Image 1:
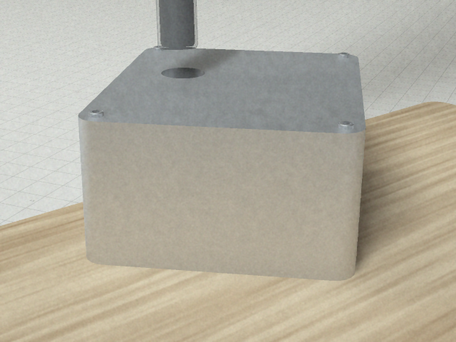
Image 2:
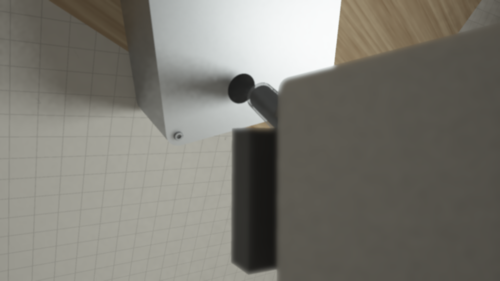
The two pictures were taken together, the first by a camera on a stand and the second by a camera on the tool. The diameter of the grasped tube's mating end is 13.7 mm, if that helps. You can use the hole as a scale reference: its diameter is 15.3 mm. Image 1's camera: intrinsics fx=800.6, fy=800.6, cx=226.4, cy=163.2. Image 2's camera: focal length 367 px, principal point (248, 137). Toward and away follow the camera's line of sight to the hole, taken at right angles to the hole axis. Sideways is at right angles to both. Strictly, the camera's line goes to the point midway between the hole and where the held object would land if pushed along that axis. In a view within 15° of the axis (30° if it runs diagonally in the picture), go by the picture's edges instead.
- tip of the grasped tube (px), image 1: (177, 48)
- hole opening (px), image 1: (183, 72)
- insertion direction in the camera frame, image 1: [-0.01, 0.94, 0.35]
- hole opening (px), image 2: (241, 88)
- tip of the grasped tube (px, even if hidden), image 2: (259, 95)
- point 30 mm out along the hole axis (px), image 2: (277, 111)
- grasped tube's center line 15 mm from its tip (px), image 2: (274, 108)
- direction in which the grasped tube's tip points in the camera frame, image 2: [-0.40, -0.49, 0.78]
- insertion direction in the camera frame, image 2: [-0.52, -0.41, 0.75]
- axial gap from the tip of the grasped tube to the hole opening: 9.5 mm
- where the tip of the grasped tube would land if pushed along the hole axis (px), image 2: (249, 89)
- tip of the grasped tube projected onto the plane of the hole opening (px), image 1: (178, 75)

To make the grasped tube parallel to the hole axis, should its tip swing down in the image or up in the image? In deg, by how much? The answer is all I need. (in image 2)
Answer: down, 7°

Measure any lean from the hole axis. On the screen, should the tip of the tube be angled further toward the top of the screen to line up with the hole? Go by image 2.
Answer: No

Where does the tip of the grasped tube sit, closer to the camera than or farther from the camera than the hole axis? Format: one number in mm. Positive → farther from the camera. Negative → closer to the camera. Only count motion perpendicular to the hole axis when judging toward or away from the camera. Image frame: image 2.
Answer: 3.9

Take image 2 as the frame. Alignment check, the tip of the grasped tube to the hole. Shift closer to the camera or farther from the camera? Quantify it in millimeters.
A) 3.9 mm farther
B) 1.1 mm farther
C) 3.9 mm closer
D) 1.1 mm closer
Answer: C

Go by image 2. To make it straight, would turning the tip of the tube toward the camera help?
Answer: Yes

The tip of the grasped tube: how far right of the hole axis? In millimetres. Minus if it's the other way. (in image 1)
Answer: -1.7

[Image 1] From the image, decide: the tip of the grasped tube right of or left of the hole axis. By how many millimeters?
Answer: left, 1.7 mm
